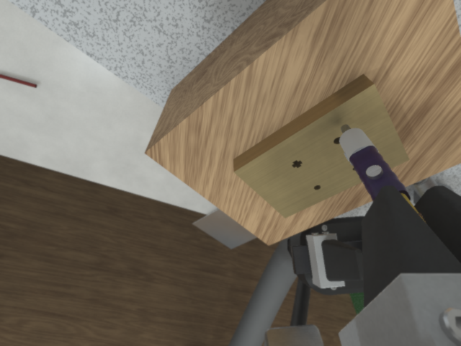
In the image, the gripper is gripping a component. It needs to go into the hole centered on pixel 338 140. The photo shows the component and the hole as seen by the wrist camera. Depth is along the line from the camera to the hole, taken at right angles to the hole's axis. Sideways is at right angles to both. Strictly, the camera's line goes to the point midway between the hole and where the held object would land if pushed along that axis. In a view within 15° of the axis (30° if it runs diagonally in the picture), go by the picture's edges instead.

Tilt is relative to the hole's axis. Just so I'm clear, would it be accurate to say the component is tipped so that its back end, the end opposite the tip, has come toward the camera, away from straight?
Yes

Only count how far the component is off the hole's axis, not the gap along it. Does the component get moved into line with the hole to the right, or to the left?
left

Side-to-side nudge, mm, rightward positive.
-5.2 mm

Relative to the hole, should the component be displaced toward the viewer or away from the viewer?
Away from the viewer

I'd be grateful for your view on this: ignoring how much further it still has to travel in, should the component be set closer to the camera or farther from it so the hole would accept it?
farther

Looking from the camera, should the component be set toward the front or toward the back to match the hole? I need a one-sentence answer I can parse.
It should be set toward the back.
